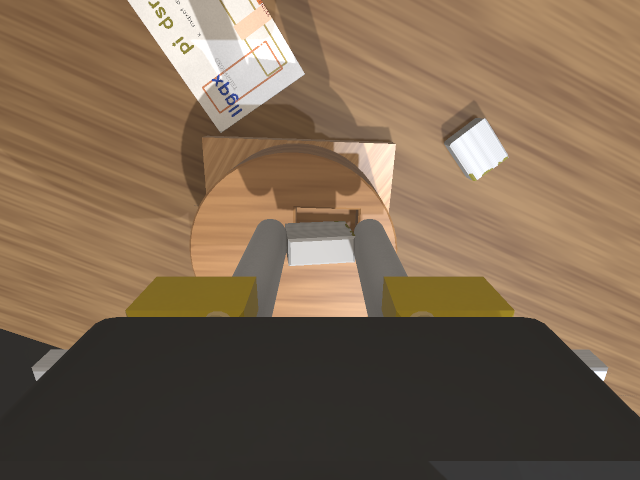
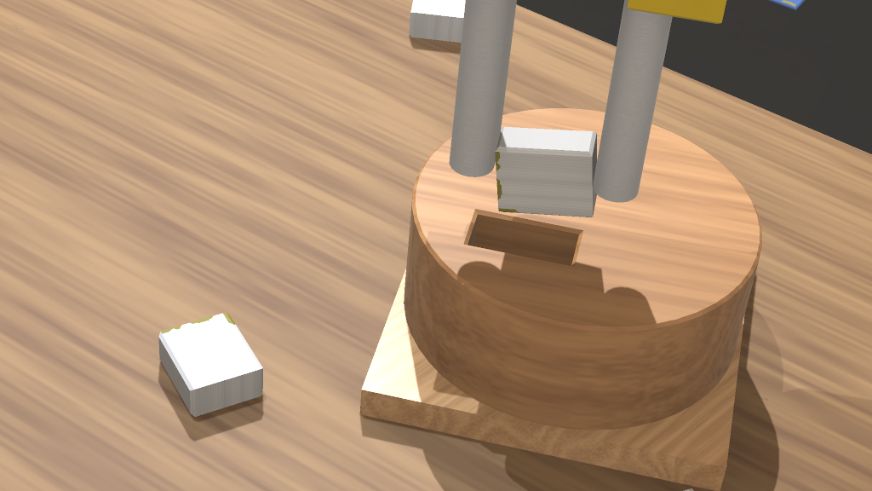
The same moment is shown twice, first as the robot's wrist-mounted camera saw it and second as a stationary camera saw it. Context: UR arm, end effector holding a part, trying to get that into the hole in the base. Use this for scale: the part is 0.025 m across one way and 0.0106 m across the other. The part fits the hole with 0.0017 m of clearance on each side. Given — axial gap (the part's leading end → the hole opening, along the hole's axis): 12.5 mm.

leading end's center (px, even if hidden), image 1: (314, 233)
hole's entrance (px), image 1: (326, 224)
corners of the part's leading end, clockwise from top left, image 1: (287, 224), (342, 222), (341, 241), (287, 244)
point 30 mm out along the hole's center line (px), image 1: (327, 248)
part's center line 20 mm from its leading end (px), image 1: (321, 250)
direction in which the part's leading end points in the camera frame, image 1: [-0.14, -0.33, 0.93]
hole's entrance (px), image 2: (524, 237)
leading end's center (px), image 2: (548, 204)
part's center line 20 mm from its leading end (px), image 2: (546, 143)
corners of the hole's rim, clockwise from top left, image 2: (477, 211), (579, 231), (571, 263), (467, 242)
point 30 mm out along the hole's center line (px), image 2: (536, 148)
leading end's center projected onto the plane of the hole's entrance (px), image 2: (542, 240)
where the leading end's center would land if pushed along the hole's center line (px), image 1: (315, 224)

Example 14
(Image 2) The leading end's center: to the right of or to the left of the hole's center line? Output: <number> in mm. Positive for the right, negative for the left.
5.1

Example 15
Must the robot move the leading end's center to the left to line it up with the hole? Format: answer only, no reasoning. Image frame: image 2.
yes

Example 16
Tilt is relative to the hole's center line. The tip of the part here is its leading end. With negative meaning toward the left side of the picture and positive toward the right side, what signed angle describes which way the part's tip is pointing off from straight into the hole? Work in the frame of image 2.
+8°

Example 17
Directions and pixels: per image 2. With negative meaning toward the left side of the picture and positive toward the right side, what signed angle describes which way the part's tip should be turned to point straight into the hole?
-8°

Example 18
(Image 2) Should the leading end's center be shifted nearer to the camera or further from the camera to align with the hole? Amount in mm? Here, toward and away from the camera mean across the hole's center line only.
further, 0.2 mm

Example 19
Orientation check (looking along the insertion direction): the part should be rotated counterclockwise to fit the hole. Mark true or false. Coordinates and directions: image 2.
False

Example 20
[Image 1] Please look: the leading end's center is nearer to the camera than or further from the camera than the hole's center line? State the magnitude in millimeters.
0.0 mm

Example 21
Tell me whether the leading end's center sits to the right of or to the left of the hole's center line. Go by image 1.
left

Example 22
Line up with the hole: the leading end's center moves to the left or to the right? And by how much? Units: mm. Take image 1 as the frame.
right, 5.1 mm
